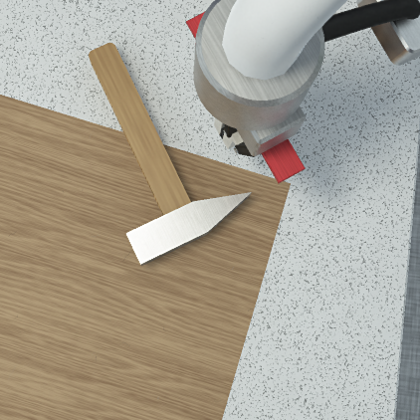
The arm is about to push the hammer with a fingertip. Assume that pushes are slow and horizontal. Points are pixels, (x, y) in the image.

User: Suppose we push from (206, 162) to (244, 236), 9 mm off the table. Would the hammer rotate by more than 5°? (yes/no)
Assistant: yes
